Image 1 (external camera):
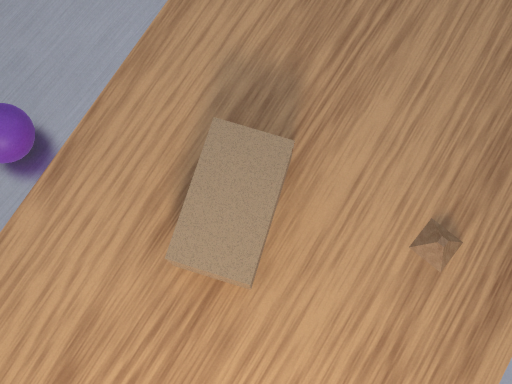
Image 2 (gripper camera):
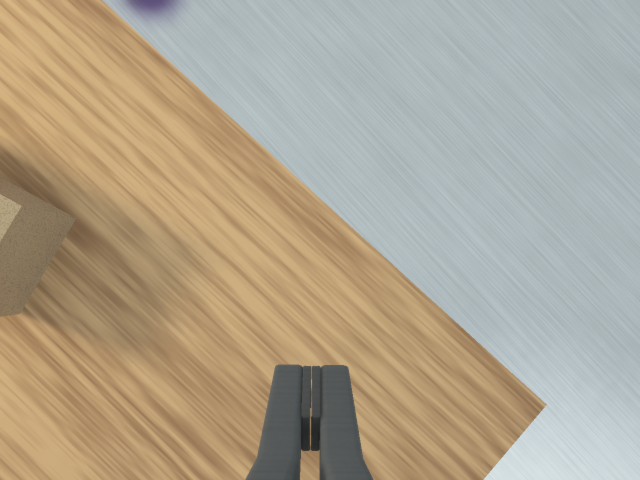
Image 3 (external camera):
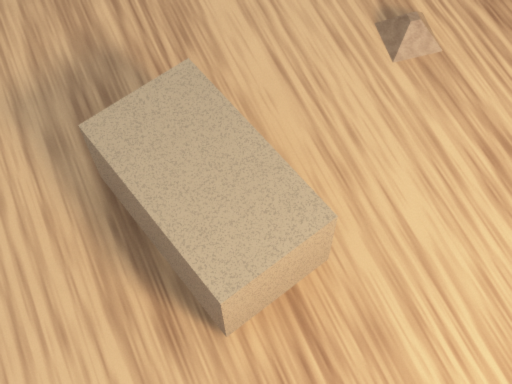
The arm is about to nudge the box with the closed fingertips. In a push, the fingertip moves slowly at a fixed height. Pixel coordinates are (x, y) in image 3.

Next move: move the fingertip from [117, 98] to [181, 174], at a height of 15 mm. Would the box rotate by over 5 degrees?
No

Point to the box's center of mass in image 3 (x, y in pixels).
[207, 194]
